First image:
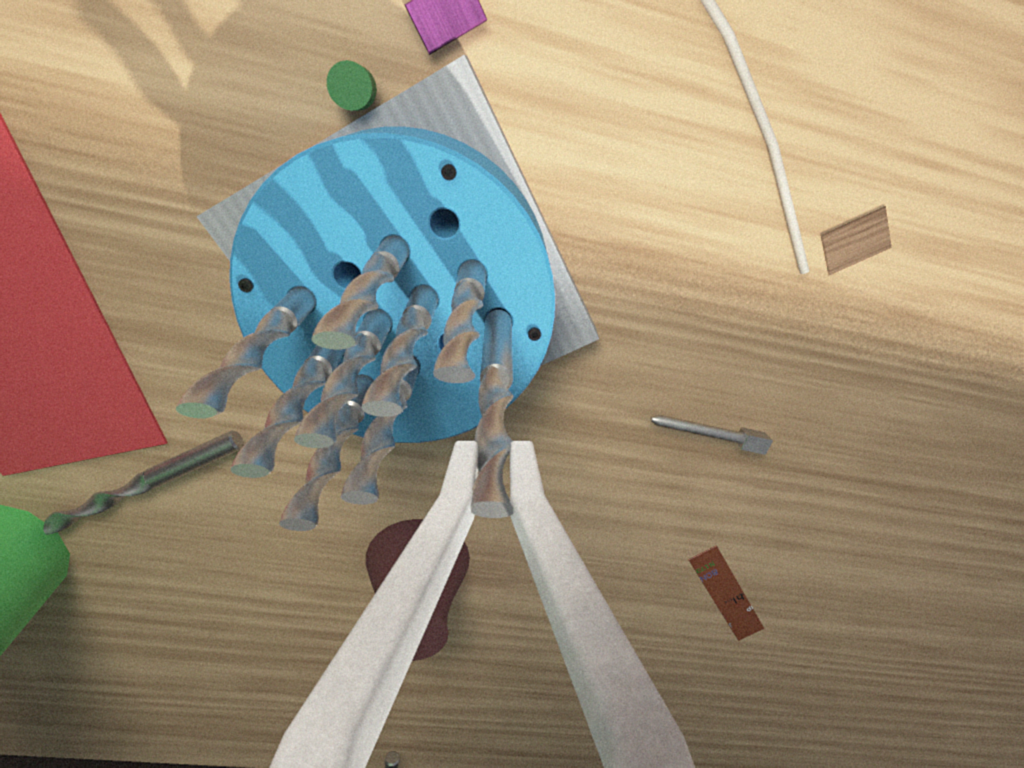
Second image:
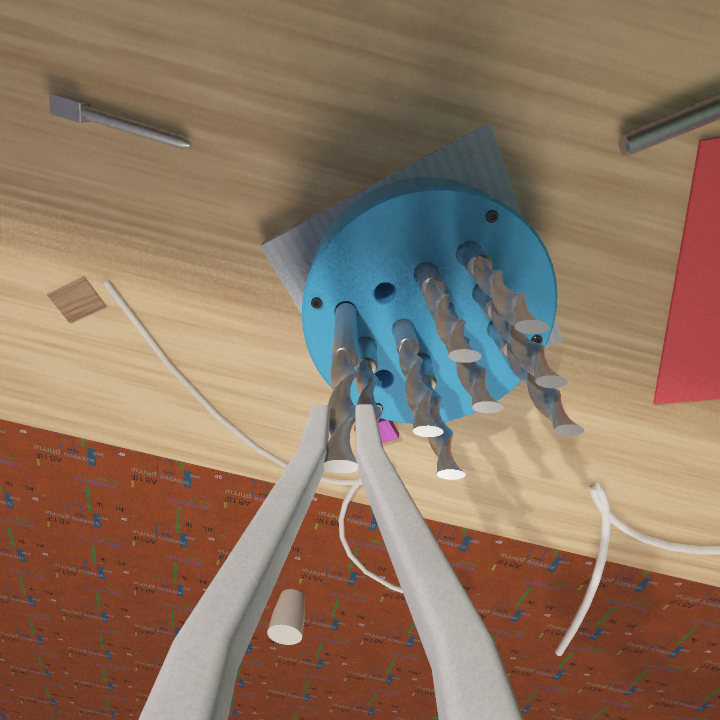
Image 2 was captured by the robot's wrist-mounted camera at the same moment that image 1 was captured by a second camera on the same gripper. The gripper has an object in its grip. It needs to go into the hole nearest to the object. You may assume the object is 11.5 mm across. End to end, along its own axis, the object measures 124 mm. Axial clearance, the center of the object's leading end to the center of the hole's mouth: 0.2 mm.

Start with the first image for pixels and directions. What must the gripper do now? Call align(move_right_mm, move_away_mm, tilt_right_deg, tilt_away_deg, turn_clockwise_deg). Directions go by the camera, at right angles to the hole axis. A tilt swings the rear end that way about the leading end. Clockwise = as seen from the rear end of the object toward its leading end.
align(0.0, 0.0, 0, 0, 0)
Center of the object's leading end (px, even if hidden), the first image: (498,321)
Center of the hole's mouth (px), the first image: (498,321)
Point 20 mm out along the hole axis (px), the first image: (497,339)
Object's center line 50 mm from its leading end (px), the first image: (496,372)
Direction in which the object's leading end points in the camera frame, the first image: [0.00, -0.46, 0.89]
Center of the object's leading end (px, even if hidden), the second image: (346,312)
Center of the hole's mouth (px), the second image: (346,312)
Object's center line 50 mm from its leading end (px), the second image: (344,354)
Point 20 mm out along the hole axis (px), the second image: (345,327)
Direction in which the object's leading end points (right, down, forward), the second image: [0.00, -0.47, 0.88]
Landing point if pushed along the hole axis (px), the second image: (346,312)
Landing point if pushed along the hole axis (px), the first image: (498,321)
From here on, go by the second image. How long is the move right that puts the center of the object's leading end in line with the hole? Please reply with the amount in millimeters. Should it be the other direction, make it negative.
0.0
